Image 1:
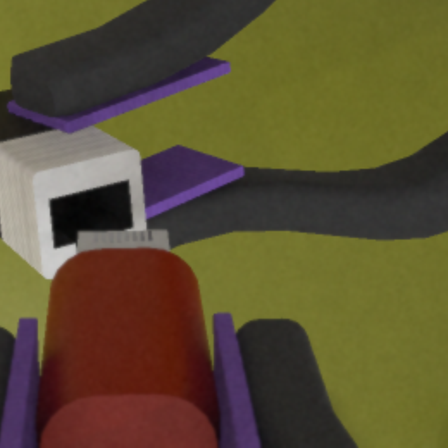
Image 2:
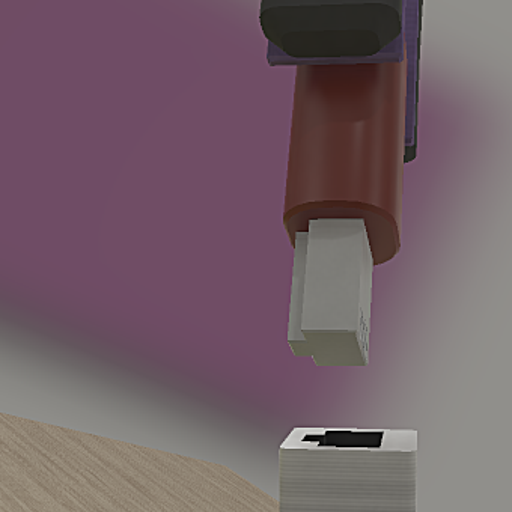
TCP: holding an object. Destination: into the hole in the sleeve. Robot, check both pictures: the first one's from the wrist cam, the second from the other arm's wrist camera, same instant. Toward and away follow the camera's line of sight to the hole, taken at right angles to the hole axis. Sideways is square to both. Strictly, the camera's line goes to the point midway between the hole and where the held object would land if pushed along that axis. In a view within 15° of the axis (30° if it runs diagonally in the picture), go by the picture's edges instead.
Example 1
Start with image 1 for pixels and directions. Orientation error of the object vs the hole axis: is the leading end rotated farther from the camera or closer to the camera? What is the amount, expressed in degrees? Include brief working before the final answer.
Leading end at (123, 254)
30 mm back along its center line: (126, 360)
If it were straight, that would be at (242, 341)
The difference has a component of 69.2 px closer to the camera
At about 7.47 px/mm, that's 69.2 / 7.47 = 9.3 mm
Its back end leans asin(9.3 / 30) = 18° that way, so its leading end points farther from the camera
=> 18 degrees farther

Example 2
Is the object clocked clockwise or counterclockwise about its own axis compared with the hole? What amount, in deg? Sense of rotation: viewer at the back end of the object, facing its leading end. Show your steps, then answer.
Across its leading end, its midline runs from (79, 255) to (167, 252)
Matched to the hole, that would run from (79, 257) to (167, 250)
So it's rolled about 4° clockwise
=> 4 degrees clockwise

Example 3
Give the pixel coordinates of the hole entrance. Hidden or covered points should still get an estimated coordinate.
(91, 213)

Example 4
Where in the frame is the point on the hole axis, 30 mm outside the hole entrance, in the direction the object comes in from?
(197, 289)

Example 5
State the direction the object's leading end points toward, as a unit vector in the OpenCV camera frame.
[0.00, -0.19, 0.98]

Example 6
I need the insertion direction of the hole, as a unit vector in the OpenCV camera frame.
[-0.42, -0.15, 0.89]

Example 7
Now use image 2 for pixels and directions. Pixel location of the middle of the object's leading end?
(335, 350)

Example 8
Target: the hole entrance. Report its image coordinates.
(351, 438)

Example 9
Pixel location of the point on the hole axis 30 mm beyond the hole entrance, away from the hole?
(355, 189)

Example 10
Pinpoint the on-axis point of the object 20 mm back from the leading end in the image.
(344, 204)

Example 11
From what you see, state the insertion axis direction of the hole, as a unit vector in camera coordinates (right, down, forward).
[-0.01, 1.00, 0.02]

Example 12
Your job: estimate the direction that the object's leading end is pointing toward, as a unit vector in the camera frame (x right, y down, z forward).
[-0.05, 0.91, -0.41]

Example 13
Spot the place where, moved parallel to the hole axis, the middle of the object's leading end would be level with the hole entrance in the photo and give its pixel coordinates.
(334, 437)

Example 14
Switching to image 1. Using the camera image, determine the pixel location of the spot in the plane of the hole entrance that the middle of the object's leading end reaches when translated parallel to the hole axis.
(90, 229)
